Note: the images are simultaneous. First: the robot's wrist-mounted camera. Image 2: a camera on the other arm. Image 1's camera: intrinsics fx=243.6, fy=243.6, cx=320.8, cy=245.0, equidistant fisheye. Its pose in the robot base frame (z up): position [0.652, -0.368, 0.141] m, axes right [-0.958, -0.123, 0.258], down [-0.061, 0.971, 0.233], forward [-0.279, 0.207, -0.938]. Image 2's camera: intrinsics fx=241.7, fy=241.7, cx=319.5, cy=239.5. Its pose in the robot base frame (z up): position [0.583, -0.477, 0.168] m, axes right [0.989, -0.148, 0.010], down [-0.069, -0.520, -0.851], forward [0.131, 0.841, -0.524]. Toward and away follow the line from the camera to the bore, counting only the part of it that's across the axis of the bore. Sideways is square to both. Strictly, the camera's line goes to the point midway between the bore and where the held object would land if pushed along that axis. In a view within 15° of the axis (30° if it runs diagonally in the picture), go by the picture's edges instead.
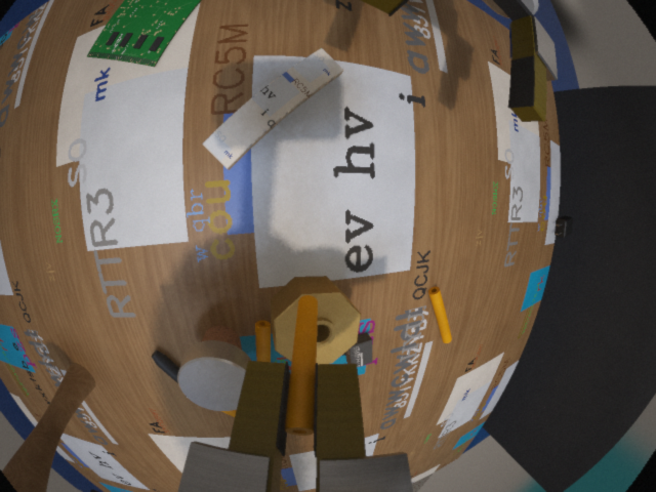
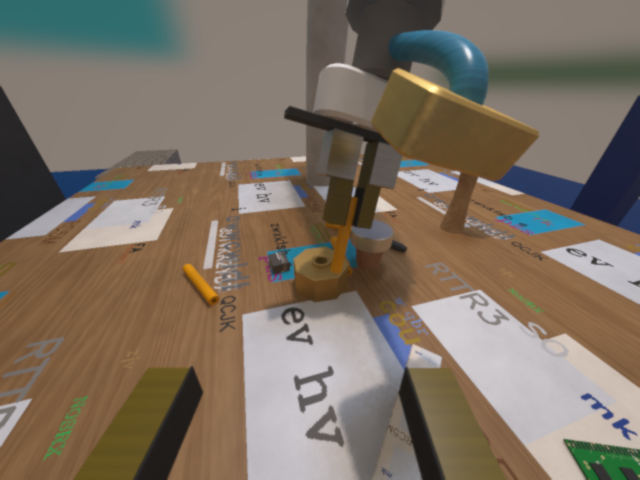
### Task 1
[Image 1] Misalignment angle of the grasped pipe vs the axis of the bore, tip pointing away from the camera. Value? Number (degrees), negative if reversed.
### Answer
-8.8
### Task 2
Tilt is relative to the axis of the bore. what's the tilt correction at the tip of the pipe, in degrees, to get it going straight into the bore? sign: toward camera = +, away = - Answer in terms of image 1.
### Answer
-8.8°
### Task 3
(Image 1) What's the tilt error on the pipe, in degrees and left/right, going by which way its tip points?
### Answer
19.0° right
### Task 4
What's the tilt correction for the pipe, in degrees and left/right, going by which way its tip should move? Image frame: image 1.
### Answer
19.0° left
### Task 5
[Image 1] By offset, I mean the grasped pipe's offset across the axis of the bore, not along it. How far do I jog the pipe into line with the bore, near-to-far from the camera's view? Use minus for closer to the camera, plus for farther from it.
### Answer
+23.5 mm
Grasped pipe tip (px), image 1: (308, 302)
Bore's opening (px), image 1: (319, 334)
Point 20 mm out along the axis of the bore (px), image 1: (330, 356)
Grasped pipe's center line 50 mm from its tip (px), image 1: (302, 391)
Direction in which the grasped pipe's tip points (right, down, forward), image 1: [0.01, -0.48, 0.88]
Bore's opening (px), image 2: (321, 259)
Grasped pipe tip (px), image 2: (335, 271)
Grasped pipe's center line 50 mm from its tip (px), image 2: (347, 215)
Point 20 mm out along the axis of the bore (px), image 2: (321, 241)
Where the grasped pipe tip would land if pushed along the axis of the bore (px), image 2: (335, 273)
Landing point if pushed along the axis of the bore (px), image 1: (307, 300)
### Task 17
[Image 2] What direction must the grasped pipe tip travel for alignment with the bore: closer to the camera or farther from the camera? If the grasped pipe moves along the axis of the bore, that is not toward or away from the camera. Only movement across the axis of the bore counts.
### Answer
Farther
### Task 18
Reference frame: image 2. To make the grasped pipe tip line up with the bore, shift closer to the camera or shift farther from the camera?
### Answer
Farther
